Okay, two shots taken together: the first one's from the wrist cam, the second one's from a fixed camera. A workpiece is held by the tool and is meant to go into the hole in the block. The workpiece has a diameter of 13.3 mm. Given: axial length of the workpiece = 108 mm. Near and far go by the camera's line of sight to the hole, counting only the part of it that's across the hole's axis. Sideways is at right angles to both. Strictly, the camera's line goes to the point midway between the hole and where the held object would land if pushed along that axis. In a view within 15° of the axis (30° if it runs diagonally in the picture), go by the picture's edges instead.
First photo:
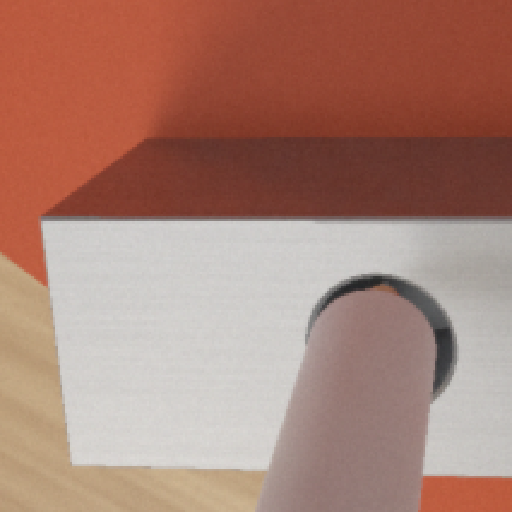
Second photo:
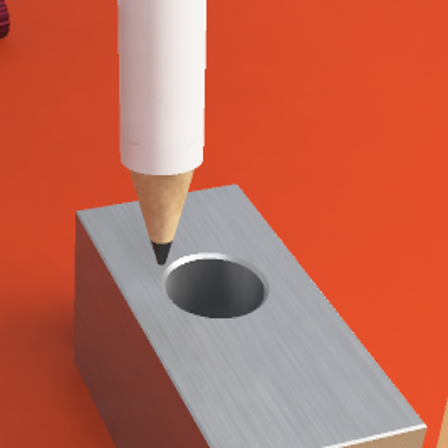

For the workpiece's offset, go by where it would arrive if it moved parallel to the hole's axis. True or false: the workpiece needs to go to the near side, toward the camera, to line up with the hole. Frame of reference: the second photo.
False
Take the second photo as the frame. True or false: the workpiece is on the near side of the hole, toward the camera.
True
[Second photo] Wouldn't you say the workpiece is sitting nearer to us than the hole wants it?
Yes
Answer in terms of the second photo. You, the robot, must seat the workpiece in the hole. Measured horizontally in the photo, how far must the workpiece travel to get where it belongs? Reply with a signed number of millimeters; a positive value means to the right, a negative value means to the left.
+9.4 mm
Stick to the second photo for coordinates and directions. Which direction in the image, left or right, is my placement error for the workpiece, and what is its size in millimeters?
Left, 9.4 mm
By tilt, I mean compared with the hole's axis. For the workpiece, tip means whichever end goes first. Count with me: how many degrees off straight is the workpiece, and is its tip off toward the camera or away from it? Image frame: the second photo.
8 degrees, toward the camera.
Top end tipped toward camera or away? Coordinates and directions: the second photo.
away
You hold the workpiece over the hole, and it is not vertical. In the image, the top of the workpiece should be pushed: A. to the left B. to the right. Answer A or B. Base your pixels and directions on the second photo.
B
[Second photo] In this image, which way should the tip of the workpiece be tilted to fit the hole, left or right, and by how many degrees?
Left, 4 degrees
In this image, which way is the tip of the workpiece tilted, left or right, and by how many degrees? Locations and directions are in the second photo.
Right, 4 degrees
